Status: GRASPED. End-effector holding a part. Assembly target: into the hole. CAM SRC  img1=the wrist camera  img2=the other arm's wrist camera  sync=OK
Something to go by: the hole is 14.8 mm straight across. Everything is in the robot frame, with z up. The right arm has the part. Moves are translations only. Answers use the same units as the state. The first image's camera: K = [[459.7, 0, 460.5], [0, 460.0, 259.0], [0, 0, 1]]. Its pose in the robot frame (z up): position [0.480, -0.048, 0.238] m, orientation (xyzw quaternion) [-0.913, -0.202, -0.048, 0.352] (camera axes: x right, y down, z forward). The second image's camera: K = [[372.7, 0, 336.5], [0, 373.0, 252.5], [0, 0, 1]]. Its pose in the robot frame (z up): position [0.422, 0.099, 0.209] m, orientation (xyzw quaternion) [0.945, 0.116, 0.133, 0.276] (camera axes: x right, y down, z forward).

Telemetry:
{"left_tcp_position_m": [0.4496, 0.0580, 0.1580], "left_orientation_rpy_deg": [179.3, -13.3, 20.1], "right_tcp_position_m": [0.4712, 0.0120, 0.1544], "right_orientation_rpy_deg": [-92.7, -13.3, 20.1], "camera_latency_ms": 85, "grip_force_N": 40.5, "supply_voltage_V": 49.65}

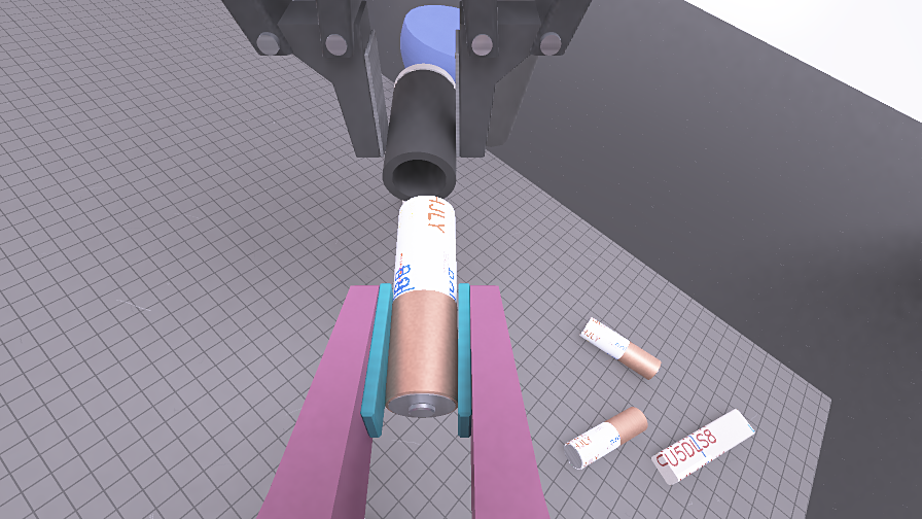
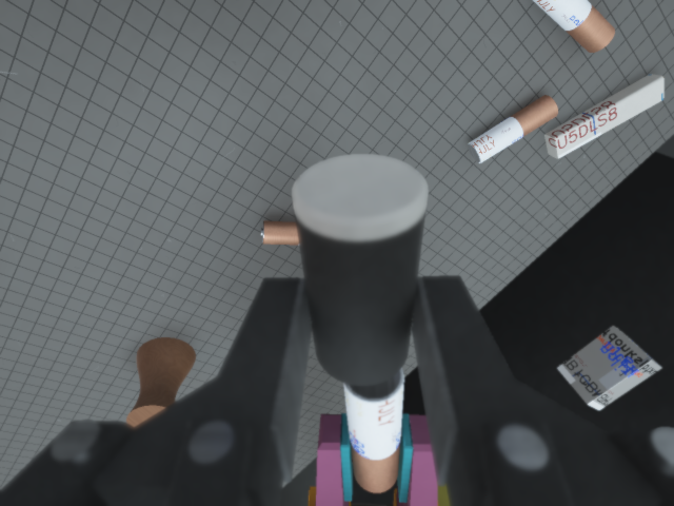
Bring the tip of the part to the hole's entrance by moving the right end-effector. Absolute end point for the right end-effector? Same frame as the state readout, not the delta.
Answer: [0.4644, 0.0223, 0.1550]
